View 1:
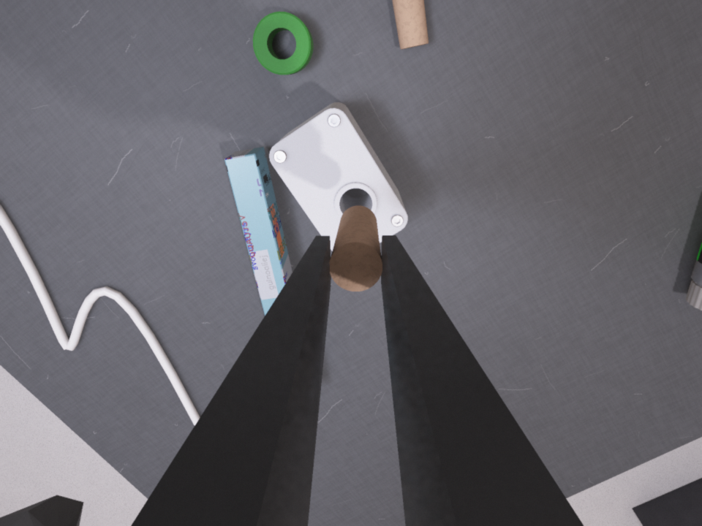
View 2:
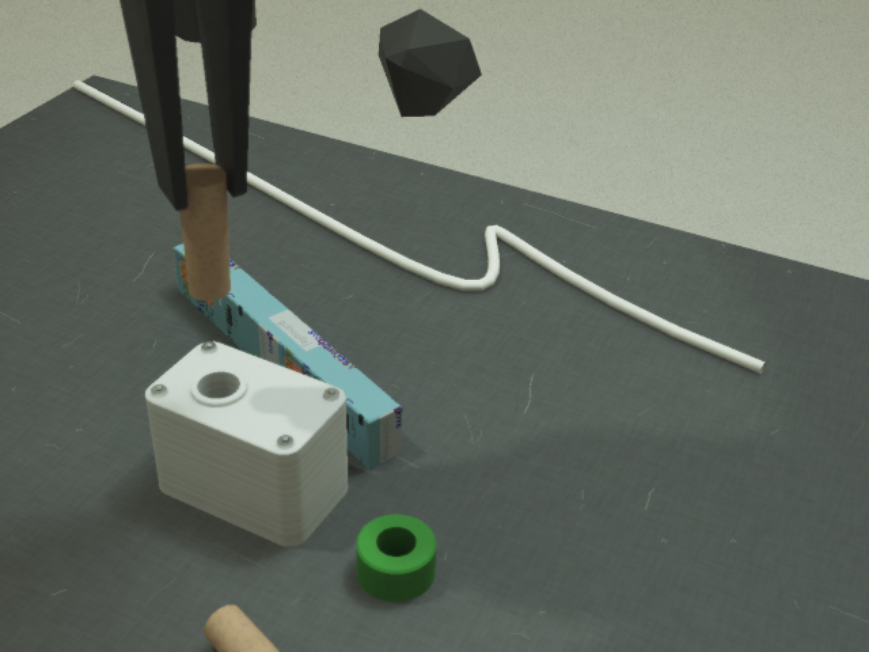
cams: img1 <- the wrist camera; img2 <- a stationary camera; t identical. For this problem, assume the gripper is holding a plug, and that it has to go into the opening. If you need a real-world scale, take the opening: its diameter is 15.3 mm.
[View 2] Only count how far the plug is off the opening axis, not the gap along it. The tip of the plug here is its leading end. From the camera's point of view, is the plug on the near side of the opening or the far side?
The near side.
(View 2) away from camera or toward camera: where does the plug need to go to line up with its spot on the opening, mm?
away from camera, 4.6 mm
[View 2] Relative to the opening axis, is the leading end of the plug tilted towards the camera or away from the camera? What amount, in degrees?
0 degrees
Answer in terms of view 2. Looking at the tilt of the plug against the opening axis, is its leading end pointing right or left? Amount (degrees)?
left, 1 degree
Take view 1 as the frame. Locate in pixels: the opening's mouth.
(355,204)
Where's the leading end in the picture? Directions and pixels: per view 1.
(358,223)
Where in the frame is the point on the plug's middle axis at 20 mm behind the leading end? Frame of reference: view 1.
(357,241)
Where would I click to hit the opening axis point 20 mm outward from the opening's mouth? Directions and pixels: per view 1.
(355,216)
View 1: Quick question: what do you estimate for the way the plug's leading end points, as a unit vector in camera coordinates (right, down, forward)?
[0.04, -0.36, 0.93]
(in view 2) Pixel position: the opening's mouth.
(218,385)
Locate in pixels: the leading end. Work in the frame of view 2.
(209,289)
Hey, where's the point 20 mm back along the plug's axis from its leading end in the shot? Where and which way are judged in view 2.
(205,237)
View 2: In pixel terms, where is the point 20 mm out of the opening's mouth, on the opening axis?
(213,340)
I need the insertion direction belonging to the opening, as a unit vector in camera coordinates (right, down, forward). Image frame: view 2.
[-0.03, 0.80, 0.60]
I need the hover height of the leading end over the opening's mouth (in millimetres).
44.7 mm
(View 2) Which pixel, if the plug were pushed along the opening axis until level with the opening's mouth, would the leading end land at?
(220,393)
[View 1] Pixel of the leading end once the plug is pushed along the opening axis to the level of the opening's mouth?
(357,194)
